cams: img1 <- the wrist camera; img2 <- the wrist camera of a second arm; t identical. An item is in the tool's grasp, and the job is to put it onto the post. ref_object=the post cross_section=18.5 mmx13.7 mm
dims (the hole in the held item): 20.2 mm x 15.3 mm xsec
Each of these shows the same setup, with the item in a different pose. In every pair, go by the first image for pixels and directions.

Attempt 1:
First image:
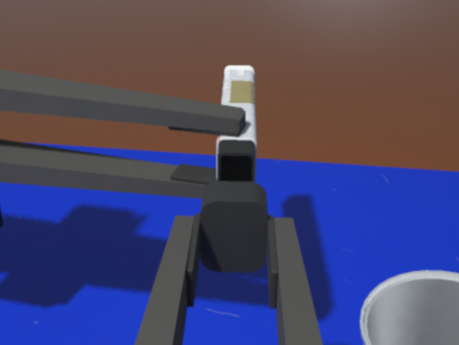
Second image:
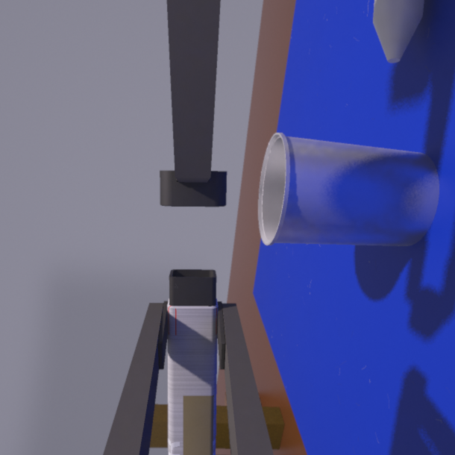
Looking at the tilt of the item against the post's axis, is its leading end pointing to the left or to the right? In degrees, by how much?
0 deg
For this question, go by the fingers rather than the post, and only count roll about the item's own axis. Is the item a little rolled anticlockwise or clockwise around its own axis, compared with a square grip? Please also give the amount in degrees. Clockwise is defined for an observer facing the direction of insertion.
0 deg
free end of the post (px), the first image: (235, 176)
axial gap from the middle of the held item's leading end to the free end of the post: 27.5 mm

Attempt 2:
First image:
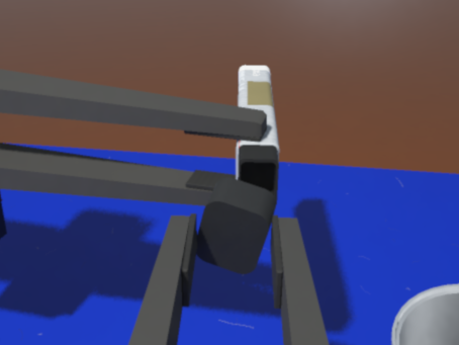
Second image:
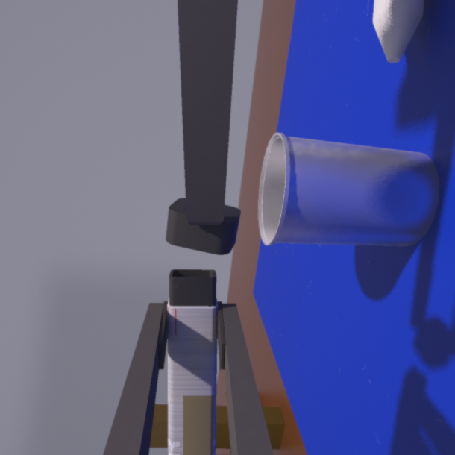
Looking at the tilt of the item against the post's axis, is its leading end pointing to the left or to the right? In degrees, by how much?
13 deg right
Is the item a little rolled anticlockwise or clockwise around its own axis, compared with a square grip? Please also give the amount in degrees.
13 deg clockwise
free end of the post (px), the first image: (257, 183)
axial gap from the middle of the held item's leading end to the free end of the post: 14.1 mm
